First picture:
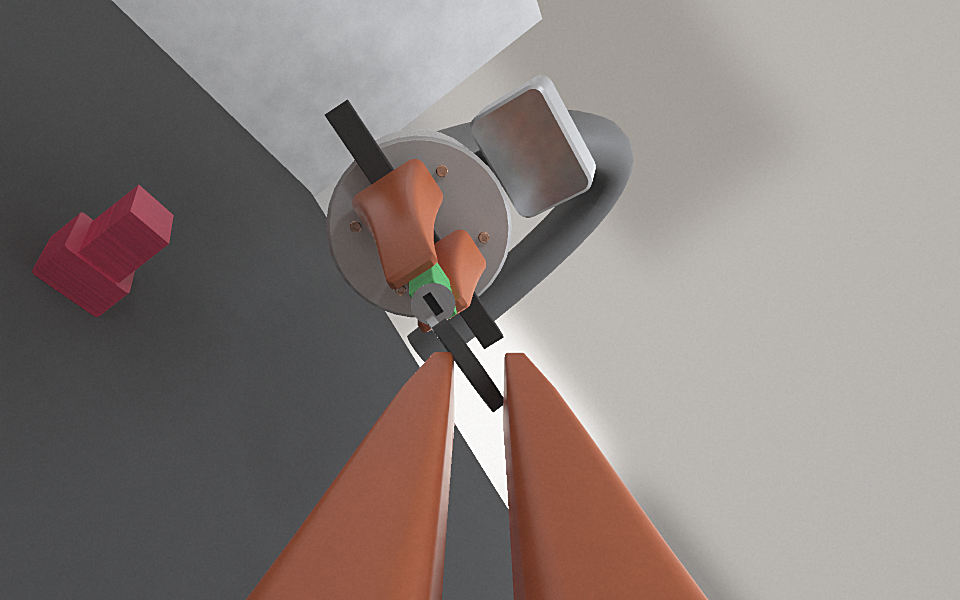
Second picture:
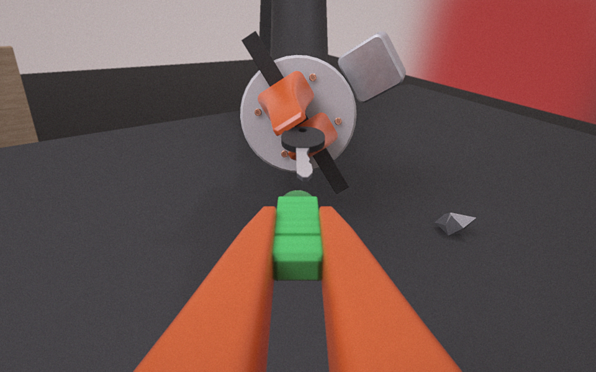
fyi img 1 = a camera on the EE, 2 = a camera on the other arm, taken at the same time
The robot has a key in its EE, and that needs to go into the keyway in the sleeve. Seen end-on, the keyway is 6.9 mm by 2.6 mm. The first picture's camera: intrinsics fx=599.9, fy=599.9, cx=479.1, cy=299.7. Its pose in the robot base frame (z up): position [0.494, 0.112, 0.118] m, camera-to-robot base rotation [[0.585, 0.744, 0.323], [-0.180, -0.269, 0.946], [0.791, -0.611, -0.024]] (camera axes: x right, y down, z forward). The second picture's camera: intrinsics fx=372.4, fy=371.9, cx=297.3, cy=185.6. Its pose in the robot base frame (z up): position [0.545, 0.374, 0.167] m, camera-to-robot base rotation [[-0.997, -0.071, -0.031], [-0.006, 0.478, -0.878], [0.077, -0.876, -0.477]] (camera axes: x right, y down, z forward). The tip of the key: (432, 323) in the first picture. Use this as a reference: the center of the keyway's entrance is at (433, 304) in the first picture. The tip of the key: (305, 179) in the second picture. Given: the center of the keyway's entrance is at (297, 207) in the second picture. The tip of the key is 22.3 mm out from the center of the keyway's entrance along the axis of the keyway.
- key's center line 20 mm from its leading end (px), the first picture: (453, 347)
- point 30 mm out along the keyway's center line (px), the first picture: (438, 346)
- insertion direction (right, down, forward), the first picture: [-0.12, -0.32, 0.94]
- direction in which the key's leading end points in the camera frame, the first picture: [-0.29, -0.22, 0.93]
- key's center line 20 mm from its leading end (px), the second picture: (303, 152)
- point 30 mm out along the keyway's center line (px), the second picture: (297, 173)
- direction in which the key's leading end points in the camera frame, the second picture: [0.01, 0.58, -0.81]
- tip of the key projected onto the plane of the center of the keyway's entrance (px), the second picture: (306, 205)
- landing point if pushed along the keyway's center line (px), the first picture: (429, 295)
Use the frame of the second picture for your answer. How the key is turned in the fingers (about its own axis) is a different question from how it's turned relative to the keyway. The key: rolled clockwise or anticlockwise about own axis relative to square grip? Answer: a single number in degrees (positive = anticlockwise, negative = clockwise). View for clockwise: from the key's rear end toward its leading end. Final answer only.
33
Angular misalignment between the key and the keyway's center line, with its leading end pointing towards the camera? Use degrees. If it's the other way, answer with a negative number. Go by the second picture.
-12
